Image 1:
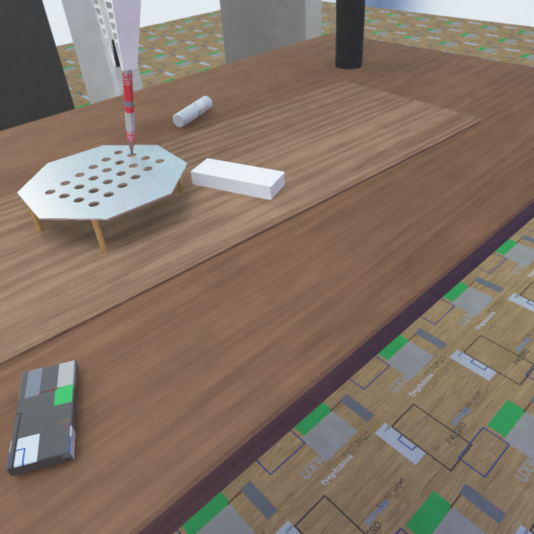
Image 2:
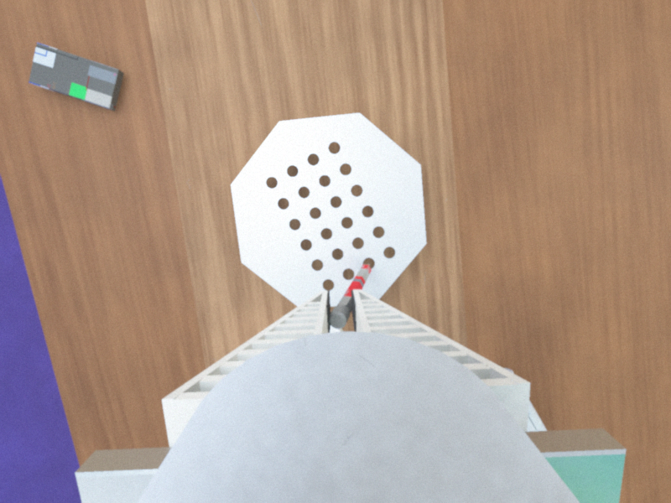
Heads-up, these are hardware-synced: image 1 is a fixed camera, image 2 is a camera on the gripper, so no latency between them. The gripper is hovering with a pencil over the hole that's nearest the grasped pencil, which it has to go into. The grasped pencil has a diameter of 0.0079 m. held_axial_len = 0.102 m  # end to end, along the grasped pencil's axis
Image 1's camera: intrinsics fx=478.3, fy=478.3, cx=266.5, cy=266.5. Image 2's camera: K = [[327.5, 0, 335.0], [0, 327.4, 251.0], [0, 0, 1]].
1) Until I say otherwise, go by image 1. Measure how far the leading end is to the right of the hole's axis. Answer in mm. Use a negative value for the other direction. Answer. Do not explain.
0.3
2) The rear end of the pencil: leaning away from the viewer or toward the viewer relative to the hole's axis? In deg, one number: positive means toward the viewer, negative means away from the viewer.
11.3
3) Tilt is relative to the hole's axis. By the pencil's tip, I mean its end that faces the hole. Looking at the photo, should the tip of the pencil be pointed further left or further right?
It should be pointed further right.
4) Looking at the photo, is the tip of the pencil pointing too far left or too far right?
It's pointing too far left.
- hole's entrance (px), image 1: [131, 155]
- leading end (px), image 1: [131, 154]
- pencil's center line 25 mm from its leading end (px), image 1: [130, 131]
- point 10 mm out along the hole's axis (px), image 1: [129, 145]
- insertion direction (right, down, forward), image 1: [0.05, 0.79, 0.61]
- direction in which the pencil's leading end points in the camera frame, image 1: [-0.15, 0.69, 0.71]
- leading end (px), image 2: [368, 263]
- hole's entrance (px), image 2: [368, 263]
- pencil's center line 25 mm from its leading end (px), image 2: [363, 273]
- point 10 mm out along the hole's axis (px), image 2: [370, 265]
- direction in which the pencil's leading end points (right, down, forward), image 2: [0.23, -0.20, 0.95]
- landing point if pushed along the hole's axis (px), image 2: [368, 263]
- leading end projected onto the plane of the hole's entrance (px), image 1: [132, 155]
